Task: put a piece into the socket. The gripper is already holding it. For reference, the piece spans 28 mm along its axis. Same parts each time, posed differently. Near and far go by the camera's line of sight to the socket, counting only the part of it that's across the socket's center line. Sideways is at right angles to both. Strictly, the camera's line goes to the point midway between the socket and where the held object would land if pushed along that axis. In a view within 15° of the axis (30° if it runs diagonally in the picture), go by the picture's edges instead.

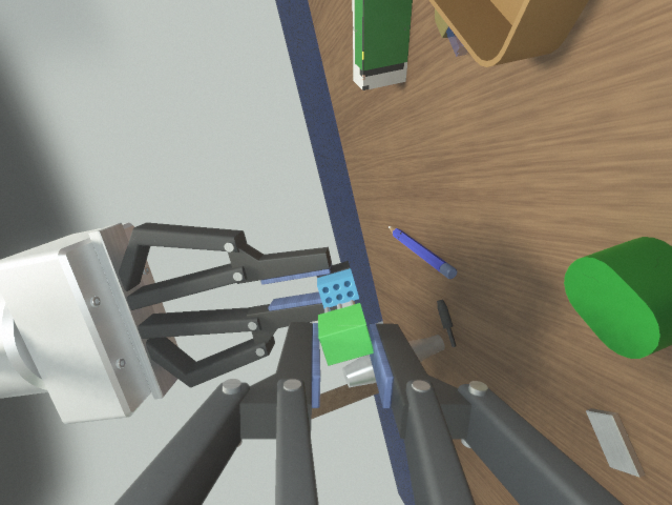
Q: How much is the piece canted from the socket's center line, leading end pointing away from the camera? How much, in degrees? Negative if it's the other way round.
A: 0

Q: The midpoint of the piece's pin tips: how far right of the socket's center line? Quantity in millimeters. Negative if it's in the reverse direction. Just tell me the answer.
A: 0.0

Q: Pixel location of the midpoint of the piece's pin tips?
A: (341, 311)

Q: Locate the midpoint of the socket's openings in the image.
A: (338, 292)

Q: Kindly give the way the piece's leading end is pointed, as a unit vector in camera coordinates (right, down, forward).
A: [-0.05, -0.26, 0.96]

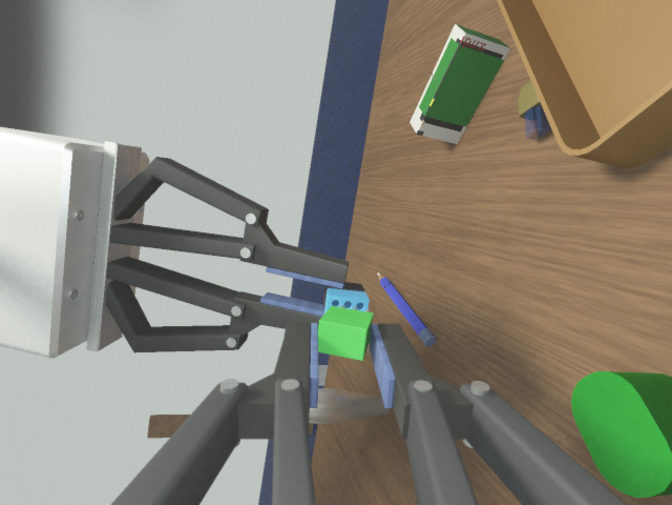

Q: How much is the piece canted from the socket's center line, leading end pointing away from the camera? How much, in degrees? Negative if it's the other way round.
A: 7

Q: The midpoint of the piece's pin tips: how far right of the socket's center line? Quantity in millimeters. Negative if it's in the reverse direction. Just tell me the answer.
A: 2.3

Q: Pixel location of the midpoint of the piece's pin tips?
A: (354, 315)

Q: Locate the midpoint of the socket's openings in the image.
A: (347, 311)

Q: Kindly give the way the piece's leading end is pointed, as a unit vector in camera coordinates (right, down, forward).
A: [0.20, -0.15, 0.97]

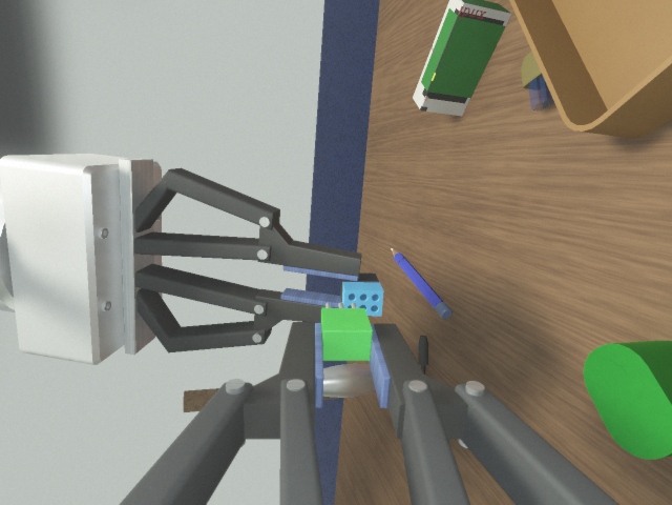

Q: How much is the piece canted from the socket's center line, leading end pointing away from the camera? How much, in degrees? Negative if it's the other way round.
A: -1

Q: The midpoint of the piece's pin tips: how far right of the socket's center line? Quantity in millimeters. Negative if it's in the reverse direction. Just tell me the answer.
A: -9.9

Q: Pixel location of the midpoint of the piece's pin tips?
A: (340, 310)

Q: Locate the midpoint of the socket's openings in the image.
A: (363, 303)

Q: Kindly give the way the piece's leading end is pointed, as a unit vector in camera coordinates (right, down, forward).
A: [-0.07, -0.28, 0.96]

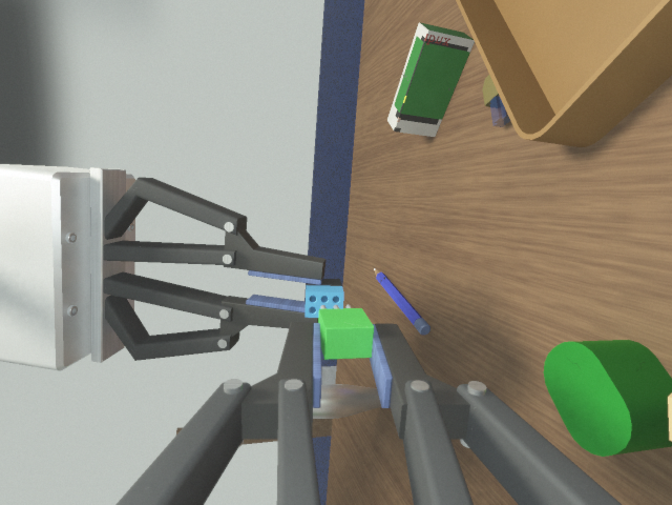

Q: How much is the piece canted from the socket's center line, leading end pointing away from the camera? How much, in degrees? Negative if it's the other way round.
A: -3

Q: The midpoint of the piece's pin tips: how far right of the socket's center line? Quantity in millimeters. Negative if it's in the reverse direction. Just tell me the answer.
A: 4.2

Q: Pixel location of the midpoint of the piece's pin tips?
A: (335, 313)

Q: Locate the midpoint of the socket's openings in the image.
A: (324, 305)

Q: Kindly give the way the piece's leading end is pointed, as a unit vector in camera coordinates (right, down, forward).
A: [-0.16, -0.21, 0.96]

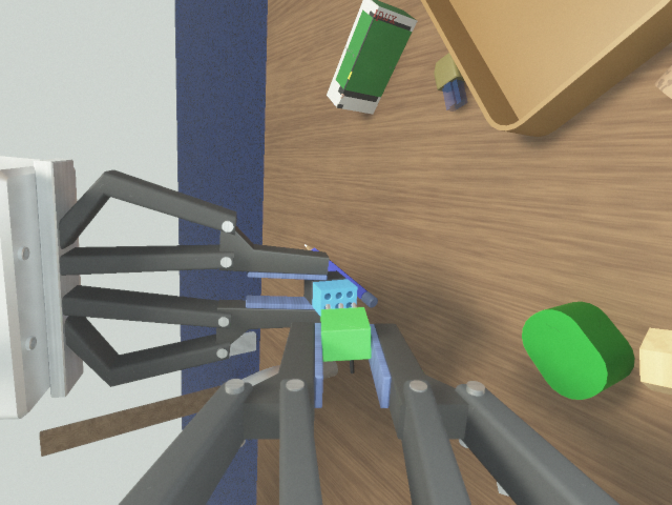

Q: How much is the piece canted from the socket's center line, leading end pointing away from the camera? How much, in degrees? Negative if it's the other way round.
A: 13

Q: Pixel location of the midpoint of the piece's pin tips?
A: (341, 311)

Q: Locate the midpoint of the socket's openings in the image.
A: (339, 301)

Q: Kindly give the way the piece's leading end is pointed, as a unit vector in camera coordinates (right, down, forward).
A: [-0.05, -0.26, 0.96]

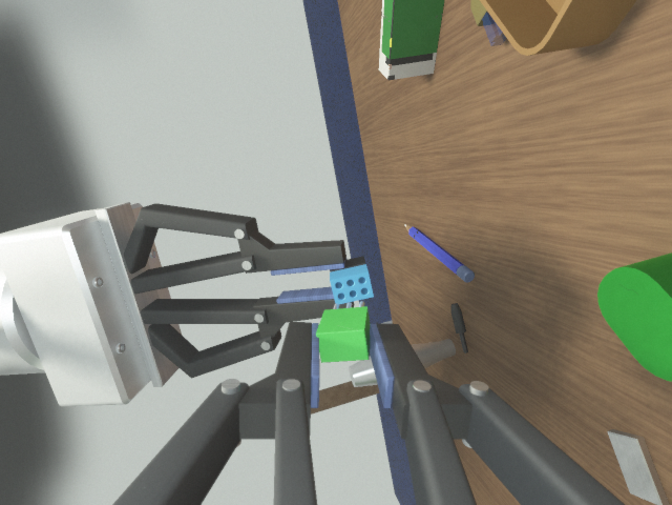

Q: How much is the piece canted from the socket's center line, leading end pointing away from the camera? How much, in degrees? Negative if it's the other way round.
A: -1

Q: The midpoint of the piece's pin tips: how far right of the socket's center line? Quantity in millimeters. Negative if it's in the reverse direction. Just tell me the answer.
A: -1.7

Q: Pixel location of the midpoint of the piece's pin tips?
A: (350, 310)

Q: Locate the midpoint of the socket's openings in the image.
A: (351, 288)

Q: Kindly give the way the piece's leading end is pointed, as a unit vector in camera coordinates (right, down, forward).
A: [0.13, -0.29, 0.95]

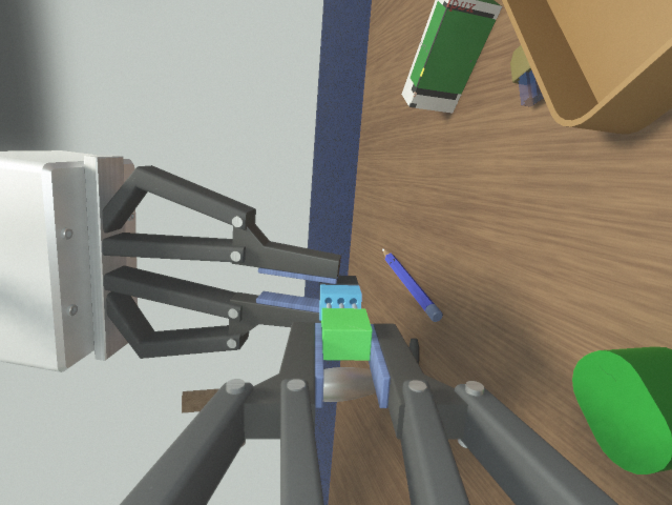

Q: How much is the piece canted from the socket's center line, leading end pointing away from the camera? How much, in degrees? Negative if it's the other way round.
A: 0

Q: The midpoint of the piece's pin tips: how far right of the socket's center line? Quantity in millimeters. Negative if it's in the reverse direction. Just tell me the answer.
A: 0.0

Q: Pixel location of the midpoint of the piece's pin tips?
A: (341, 311)

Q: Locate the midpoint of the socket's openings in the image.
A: (340, 307)

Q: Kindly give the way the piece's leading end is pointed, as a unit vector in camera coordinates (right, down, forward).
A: [-0.05, -0.26, 0.96]

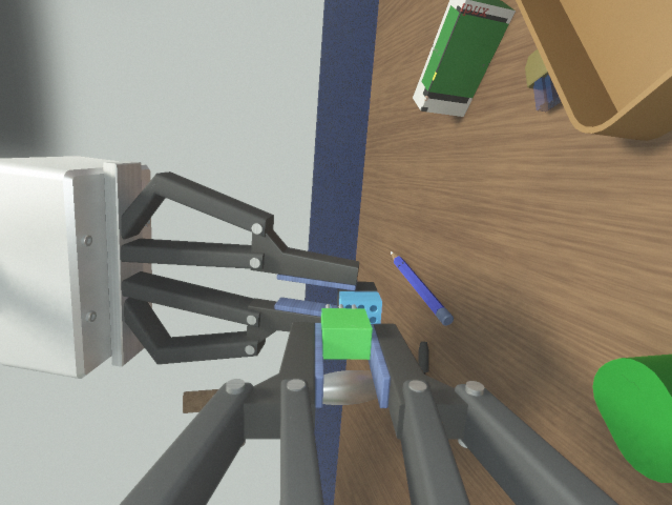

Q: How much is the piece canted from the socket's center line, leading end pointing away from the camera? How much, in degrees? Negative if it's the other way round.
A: 2

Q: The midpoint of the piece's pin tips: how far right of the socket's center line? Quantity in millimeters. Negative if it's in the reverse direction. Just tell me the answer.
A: -7.8

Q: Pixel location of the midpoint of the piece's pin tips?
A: (341, 312)

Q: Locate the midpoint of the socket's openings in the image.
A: (361, 314)

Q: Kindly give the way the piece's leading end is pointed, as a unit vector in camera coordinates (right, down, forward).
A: [-0.06, -0.23, 0.97]
